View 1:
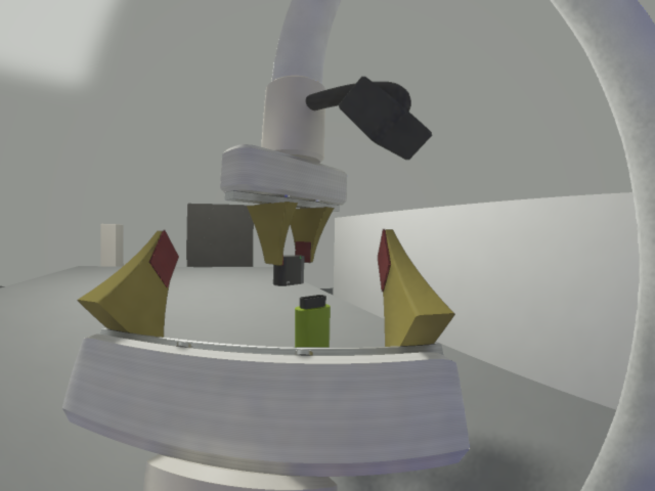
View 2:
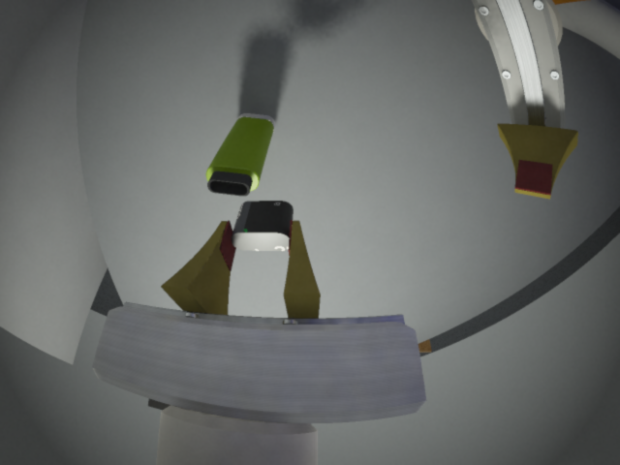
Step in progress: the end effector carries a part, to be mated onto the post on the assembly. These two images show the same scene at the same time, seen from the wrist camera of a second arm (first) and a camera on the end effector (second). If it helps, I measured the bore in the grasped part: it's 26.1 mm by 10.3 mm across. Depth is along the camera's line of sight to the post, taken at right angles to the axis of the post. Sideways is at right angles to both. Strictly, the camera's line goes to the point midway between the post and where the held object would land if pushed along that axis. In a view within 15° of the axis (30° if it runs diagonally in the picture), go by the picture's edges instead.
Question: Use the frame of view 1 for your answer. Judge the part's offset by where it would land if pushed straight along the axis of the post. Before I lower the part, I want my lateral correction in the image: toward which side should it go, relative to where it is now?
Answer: The right.
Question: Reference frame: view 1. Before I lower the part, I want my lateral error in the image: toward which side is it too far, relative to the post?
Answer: The left.
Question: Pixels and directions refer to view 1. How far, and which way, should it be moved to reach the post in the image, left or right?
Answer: 20 mm right
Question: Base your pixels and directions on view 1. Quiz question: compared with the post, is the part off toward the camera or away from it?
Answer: Toward it
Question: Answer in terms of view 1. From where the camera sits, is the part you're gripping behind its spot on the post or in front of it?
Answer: In front
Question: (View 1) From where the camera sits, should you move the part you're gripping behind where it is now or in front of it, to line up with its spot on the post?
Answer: Behind
